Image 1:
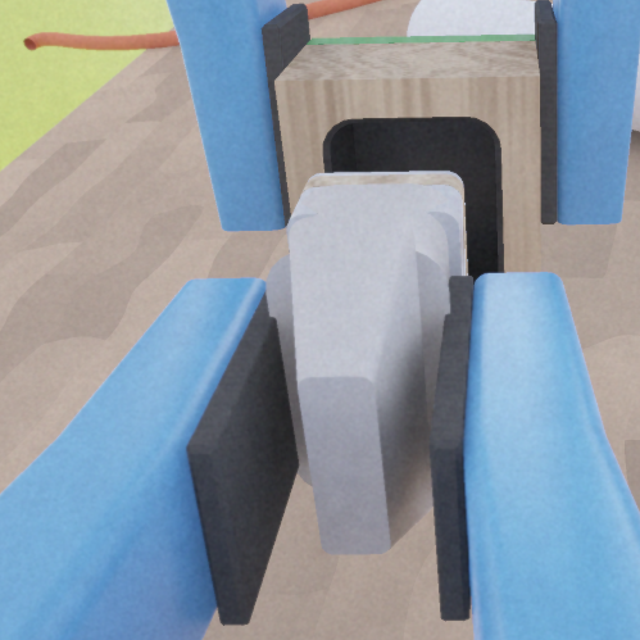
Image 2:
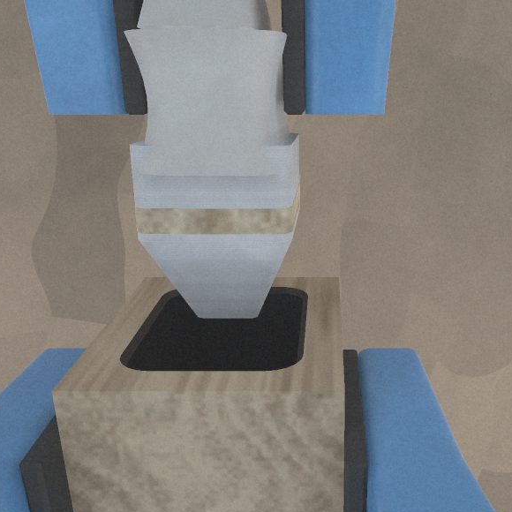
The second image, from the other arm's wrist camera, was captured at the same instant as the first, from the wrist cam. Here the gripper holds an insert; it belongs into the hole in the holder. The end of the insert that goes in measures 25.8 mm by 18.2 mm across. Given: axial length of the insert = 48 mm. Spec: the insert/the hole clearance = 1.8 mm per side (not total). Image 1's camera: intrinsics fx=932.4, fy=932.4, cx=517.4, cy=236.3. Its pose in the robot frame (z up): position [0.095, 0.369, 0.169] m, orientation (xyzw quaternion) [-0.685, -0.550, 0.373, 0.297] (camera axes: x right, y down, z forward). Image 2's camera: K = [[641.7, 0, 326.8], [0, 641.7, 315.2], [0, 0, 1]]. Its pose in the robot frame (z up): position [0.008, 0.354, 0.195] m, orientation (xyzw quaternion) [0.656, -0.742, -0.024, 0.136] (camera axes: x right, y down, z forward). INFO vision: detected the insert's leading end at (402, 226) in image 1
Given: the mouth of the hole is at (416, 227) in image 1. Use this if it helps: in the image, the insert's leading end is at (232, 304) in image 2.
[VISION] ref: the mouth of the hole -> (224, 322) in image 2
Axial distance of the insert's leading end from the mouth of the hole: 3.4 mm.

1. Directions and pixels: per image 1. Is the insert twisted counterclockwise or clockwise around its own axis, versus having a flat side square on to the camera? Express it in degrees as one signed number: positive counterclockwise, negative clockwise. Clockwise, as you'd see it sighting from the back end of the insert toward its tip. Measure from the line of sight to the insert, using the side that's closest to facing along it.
16
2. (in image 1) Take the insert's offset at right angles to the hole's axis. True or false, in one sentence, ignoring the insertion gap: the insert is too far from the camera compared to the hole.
False, it is not too far from the camera.
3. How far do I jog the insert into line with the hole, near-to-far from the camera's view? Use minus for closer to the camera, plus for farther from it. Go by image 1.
+1.1 mm
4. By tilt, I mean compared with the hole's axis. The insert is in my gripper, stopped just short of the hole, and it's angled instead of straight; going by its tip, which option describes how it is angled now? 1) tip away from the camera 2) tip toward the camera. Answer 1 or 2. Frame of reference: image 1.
2
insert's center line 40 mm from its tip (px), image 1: (358, 416)
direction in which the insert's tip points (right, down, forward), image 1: [-0.01, -0.46, 0.89]
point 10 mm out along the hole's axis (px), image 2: (220, 256)
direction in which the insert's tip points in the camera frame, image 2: [0.00, 0.95, 0.33]
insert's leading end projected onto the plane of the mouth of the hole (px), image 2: (234, 326)
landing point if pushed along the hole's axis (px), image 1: (404, 216)
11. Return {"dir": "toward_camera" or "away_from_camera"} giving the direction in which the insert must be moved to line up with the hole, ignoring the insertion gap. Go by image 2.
{"dir": "away_from_camera"}
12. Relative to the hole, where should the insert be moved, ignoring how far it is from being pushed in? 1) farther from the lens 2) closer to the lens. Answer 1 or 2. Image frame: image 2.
1
